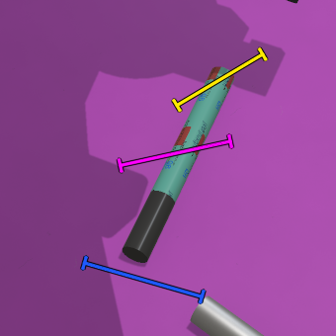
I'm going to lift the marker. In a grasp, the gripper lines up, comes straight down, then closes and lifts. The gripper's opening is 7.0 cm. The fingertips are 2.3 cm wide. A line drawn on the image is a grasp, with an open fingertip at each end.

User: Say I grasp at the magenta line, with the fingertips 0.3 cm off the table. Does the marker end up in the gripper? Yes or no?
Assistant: Yes
